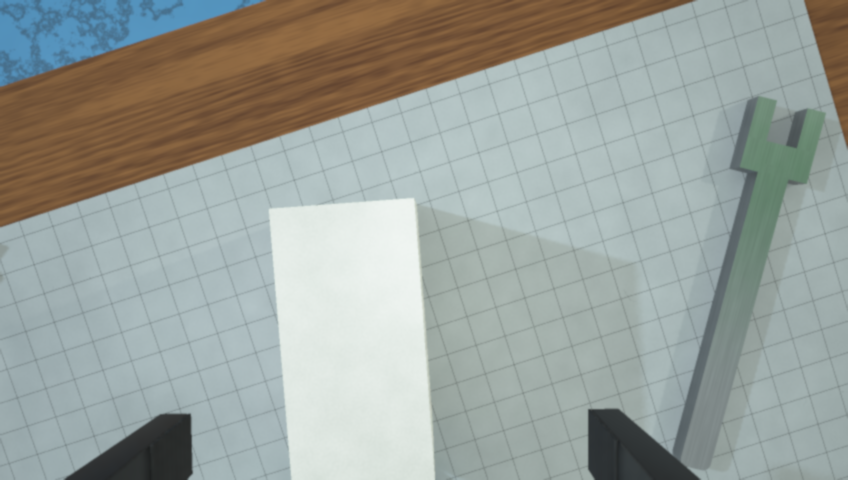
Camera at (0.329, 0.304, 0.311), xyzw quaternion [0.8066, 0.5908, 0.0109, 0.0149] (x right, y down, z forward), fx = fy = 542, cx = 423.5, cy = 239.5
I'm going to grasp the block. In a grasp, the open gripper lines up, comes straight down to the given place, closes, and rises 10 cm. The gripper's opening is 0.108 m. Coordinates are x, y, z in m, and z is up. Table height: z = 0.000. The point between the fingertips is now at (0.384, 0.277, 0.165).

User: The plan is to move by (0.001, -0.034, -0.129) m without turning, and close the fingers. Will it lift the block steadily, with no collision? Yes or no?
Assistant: Yes

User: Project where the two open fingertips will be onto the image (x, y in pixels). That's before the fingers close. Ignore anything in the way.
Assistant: (238, 360) and (449, 358)

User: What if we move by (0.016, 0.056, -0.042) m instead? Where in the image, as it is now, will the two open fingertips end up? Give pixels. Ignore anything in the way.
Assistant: (409, 388) and (718, 384)

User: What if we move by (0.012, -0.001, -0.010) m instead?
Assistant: (214, 468) and (584, 464)

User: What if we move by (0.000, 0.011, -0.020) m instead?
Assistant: (251, 407) and (601, 403)

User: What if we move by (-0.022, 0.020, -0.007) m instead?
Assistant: (246, 340) and (626, 336)
